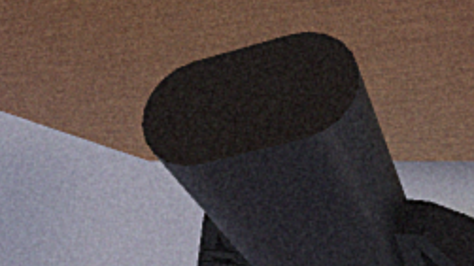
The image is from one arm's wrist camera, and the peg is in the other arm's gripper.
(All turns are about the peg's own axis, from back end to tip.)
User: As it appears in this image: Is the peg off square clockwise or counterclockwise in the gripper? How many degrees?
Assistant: 19° counterclockwise
